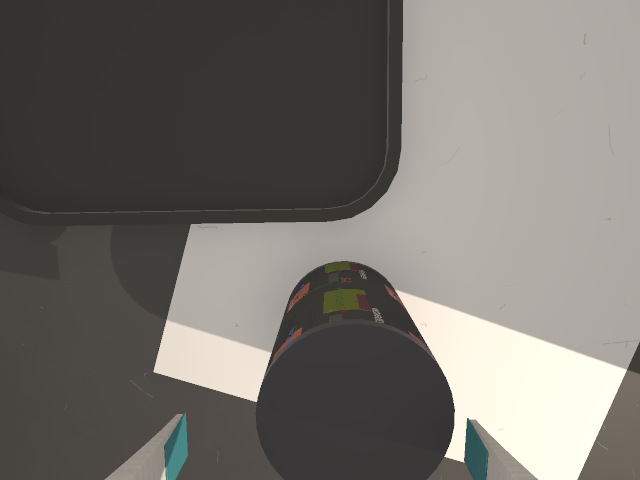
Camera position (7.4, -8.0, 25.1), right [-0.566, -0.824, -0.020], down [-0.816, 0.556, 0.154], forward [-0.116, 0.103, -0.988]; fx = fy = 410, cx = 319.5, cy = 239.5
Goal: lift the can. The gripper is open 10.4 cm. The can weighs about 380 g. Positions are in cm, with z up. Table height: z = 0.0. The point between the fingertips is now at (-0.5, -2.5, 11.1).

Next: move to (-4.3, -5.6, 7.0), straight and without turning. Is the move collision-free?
No

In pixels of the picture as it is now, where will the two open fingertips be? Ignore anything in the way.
(317, 408) and (537, 412)
